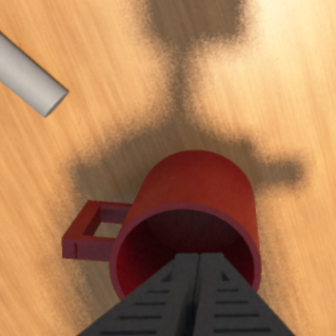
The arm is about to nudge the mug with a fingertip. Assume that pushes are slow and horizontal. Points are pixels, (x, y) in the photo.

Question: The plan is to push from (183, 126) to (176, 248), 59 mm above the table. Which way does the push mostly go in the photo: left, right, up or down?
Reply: down

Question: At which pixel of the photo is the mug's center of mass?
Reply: (182, 228)

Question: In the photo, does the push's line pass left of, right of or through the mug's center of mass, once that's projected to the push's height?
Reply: Through it

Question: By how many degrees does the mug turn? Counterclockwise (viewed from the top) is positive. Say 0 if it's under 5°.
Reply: 0
